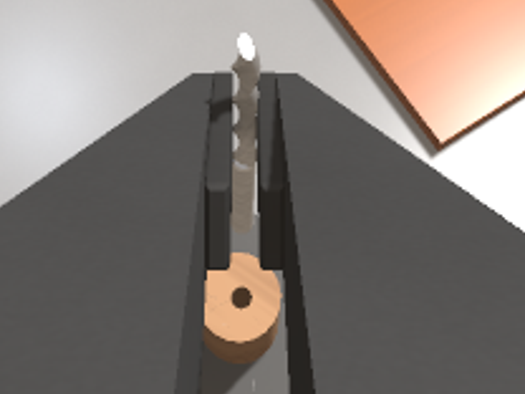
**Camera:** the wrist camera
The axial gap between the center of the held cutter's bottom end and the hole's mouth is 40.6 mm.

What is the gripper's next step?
It's lined up and straight, so guide it straight in.
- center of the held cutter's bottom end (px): [242, 223]
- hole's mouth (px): [241, 297]
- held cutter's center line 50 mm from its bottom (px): [245, 73]
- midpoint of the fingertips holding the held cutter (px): [244, 104]
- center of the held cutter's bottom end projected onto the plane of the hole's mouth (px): [242, 297]
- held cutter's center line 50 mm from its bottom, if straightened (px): [241, 74]
